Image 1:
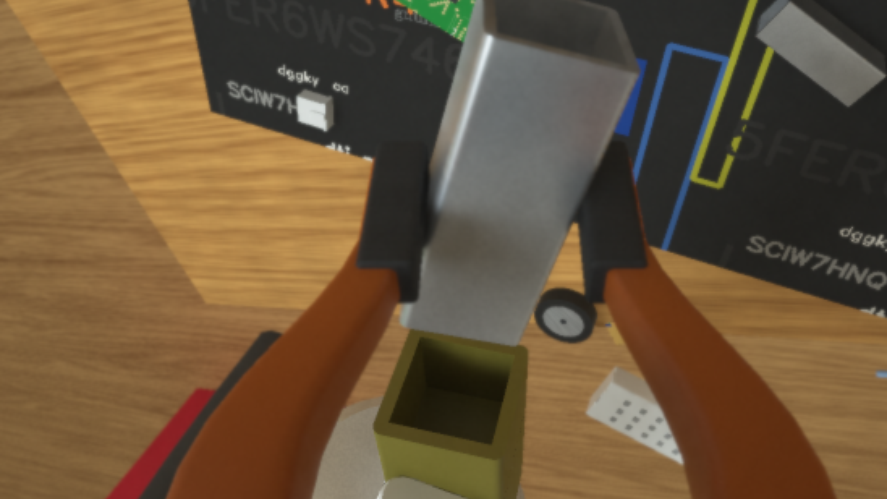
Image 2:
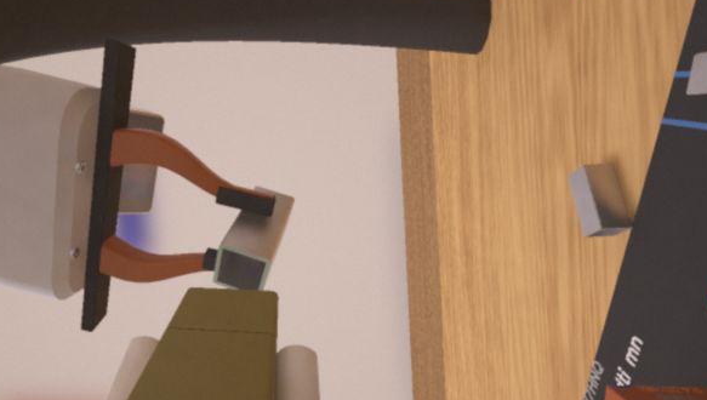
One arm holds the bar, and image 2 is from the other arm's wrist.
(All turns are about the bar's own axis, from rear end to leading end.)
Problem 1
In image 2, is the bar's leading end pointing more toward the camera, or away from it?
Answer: Toward

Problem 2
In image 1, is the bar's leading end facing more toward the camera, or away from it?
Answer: Away
